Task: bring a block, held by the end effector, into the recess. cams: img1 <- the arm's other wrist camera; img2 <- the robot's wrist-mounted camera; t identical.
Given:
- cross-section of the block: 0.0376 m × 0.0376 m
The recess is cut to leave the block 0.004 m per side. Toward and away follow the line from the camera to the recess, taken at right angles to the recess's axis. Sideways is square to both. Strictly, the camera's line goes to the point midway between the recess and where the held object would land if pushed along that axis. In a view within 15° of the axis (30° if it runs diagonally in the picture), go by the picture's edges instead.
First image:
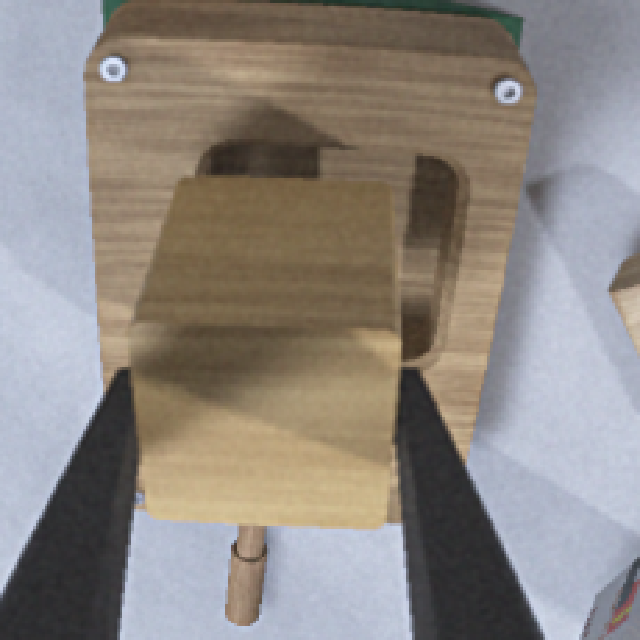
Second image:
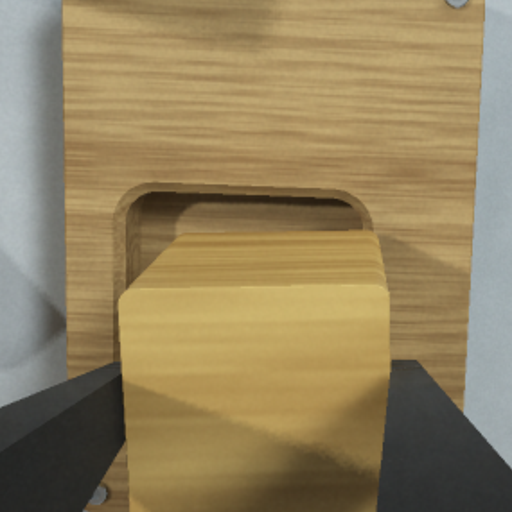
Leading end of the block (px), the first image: [284, 271]
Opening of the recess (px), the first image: [326, 264]
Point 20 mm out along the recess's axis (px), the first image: [327, 325]
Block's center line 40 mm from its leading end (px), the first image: [267, 408]
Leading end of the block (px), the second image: [279, 329]
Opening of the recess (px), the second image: [242, 312]
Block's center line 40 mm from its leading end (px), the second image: [262, 401]
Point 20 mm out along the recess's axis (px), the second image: [225, 339]
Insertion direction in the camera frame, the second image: [-0.03, -0.16, 0.99]
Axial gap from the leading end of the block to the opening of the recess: 6.0 mm
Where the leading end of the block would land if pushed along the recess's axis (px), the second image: [283, 321]
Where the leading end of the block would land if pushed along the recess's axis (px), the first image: [284, 254]

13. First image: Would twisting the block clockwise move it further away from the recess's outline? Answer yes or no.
No

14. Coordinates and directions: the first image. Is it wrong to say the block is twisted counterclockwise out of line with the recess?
No

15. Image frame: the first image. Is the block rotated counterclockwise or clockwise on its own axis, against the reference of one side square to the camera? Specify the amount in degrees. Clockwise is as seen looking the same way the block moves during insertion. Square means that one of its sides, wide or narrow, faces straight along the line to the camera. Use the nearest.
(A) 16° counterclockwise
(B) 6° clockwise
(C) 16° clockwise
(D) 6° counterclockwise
D

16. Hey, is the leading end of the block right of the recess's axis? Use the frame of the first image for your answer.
No

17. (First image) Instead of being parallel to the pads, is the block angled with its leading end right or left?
Right

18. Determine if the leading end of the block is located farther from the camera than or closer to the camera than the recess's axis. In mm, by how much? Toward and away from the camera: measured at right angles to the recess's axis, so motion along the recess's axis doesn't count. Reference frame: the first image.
Closer, 1.9 mm

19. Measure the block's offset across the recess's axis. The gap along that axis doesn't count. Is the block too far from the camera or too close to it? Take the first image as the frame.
Too close to the camera, by 1.9 mm.

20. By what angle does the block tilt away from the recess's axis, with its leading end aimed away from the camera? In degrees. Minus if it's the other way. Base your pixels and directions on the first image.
1

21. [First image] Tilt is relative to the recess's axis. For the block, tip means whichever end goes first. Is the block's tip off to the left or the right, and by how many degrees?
The right, 2°

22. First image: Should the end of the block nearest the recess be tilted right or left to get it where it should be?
left
